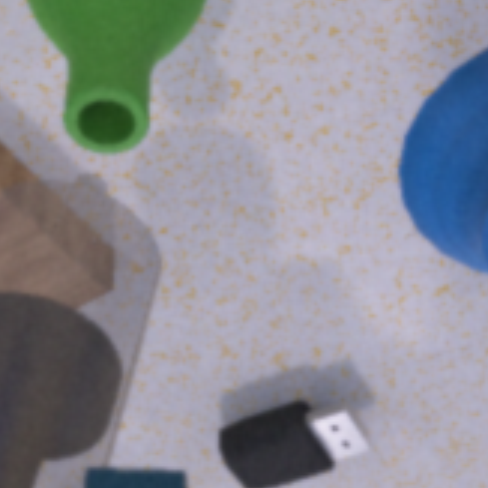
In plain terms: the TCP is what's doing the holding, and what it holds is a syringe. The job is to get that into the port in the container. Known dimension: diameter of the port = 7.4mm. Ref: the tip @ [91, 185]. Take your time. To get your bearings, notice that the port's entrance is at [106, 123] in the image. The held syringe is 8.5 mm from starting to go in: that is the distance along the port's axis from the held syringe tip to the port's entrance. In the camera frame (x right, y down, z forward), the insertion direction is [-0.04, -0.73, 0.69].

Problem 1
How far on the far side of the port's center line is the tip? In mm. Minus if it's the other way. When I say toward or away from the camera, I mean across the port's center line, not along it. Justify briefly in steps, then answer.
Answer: Tip at [91, 185], port at [106, 123]
Gap along the axis ≈ 8.5 mm
Pushed straight in, it lands at [94, 140]
Its miss has a component of 18.5 px to the far side
Scale that way ≈ 6.14 px/mm
Offset = 18.5 / 6.14 = 3.0 mm
Answer: 3.0
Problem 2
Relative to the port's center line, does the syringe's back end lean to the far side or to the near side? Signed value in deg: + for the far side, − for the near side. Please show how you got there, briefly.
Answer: If it were straight, the syringe would be seen about 42° from end-on
It's seen about 42° from end-on
Its back end leans 42 - 42 = 0°
Answer: 0
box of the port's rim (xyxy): [77, 99, 135, 145]
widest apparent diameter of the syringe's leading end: 33 px
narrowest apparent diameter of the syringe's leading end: 24 px
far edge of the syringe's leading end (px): [90, 197]
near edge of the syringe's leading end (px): [92, 173]
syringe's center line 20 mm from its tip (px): [52, 298]
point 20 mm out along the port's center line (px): [99, 232]
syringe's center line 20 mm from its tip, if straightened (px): [82, 303]
